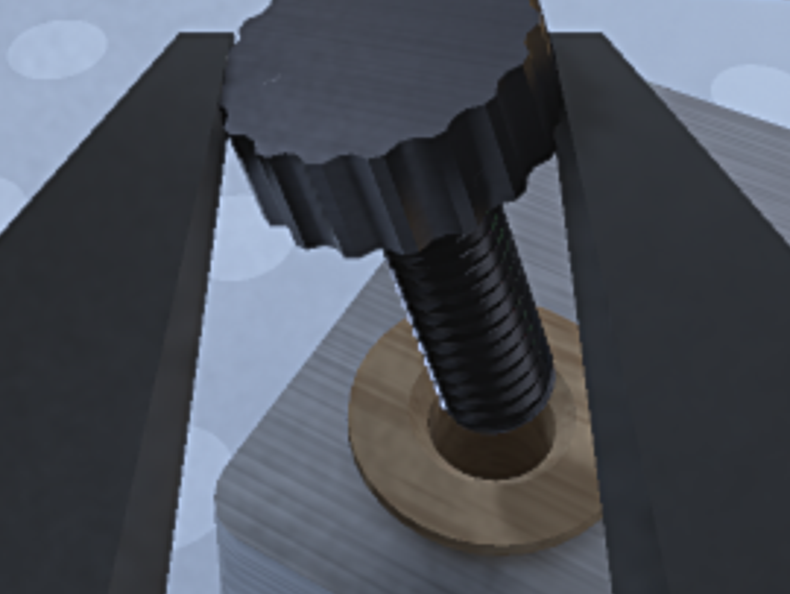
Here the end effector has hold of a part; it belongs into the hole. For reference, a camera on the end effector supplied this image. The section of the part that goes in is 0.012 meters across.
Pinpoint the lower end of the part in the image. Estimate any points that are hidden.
(498, 383)

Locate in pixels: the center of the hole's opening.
(492, 409)

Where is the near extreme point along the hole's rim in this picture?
(489, 466)

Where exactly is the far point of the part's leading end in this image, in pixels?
(500, 335)

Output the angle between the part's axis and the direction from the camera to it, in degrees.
41°

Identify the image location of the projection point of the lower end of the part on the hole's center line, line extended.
(495, 350)

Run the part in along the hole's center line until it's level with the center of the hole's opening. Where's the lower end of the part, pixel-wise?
(495, 443)

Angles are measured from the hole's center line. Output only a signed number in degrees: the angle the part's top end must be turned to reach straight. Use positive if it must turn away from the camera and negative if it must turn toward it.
2

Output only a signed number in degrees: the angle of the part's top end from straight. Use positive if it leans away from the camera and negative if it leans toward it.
-2

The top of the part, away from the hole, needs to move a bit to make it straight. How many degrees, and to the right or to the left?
16° to the right

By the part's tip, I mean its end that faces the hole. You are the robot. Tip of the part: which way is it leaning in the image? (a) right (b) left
a

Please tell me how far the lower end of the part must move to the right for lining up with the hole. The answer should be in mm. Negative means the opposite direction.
-0.5

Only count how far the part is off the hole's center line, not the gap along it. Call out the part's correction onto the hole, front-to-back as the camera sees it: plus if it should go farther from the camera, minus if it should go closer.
+4.0 mm

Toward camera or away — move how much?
4.0 mm away from the camera.
